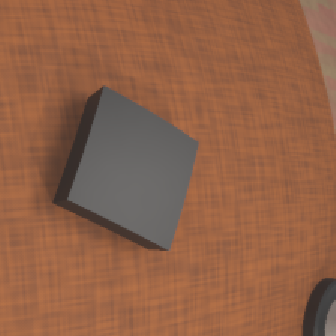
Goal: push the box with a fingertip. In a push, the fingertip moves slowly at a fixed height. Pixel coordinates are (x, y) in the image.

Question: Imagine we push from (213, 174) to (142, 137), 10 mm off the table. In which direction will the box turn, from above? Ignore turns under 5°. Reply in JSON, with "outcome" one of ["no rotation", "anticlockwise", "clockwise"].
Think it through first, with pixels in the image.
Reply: In the image, it goes mostly left.
The center of mass is at (130, 170).
The push's line passes above the center of mass.
Pushing left, above the center of mass, turns it counterclockwise.
Answer: {"outcome": "anticlockwise"}
